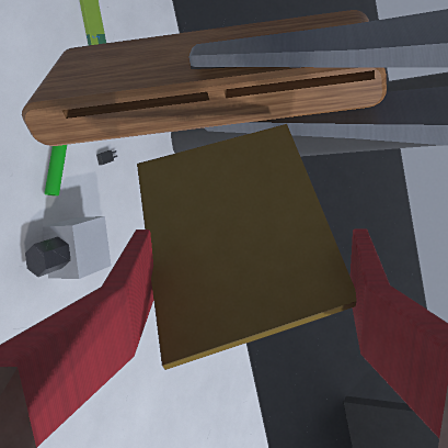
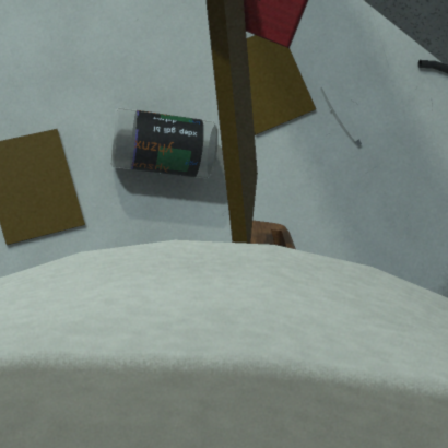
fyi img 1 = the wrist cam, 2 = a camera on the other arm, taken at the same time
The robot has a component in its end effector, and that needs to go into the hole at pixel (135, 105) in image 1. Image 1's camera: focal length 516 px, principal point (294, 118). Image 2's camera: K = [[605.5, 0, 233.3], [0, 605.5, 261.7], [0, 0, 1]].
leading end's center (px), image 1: (214, 145)
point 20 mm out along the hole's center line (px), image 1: (122, 137)
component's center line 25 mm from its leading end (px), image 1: (228, 199)
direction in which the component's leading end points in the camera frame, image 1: [-0.30, -0.68, 0.67]
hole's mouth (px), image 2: (280, 246)
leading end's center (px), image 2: (247, 210)
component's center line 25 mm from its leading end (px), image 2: (239, 117)
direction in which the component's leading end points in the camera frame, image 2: [0.10, 0.88, 0.47]
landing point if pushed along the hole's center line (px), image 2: (241, 263)
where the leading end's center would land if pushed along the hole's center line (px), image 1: (218, 122)
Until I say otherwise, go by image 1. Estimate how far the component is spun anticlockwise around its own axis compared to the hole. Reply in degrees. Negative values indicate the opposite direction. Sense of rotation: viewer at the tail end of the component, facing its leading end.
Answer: -3
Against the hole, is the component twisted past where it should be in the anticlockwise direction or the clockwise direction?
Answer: clockwise
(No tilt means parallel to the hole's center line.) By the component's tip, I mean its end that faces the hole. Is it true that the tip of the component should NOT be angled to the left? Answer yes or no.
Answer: yes
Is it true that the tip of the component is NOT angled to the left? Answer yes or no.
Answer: no
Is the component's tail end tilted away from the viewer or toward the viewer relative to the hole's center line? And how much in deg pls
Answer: 4° away
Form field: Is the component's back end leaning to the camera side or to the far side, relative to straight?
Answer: The back end leans 4° to the far side.
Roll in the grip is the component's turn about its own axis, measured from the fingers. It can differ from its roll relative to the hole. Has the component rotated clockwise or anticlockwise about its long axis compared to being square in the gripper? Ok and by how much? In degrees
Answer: 4° anticlockwise
